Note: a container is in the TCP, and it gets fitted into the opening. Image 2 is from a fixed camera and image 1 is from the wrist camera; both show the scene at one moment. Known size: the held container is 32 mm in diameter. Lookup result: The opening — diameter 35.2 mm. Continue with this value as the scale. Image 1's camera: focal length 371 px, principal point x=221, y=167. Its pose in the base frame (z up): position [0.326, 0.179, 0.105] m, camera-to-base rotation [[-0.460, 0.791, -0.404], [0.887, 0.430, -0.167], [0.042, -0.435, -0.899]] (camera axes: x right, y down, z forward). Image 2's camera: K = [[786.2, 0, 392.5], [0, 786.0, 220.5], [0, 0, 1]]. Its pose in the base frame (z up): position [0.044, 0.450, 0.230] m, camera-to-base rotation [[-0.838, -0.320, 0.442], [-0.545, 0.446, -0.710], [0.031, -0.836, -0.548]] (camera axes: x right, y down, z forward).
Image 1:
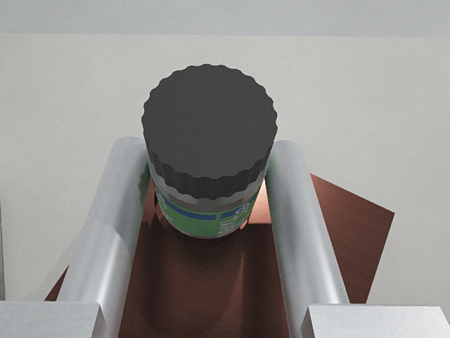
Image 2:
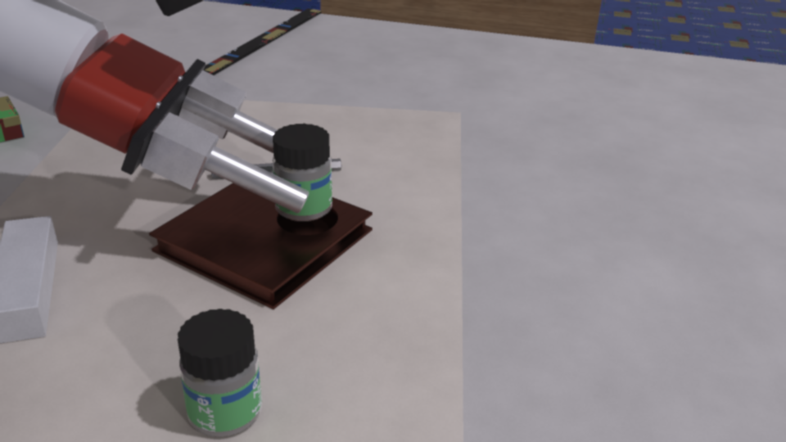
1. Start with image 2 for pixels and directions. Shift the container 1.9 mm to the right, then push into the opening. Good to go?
Yes. It's already straight, so go ahead.
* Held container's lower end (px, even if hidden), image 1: x=206, y=193
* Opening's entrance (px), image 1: x=204, y=196
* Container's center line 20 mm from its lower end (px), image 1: x=208, y=166
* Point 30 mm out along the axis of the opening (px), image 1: x=204, y=157
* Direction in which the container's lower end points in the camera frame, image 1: [-0.05, 0.44, 0.90]
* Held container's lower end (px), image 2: x=303, y=207
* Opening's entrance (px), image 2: x=307, y=217
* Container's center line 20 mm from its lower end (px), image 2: x=302, y=177
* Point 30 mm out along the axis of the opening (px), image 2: x=305, y=172
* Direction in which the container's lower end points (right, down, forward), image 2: [-0.03, 0.83, 0.56]
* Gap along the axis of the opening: 7.4 mm
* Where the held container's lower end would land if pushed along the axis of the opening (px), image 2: x=304, y=218
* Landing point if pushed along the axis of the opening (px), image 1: x=206, y=201

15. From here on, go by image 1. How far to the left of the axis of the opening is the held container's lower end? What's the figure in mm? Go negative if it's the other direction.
-1.0

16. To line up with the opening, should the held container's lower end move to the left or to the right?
Left
